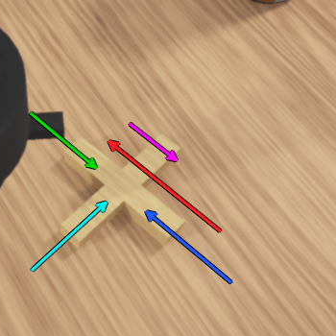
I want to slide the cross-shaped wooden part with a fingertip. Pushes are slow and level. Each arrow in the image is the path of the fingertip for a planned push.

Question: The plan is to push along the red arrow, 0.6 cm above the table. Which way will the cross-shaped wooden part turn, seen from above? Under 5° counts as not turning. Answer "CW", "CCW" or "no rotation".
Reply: CCW
